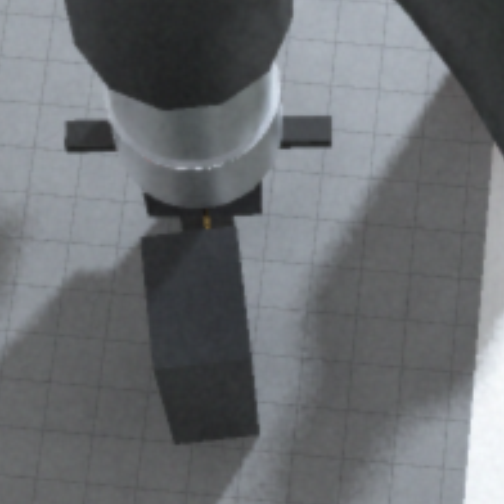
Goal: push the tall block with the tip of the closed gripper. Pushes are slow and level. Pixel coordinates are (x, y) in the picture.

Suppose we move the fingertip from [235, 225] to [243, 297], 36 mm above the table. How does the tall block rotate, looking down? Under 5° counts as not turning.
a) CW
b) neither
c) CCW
a
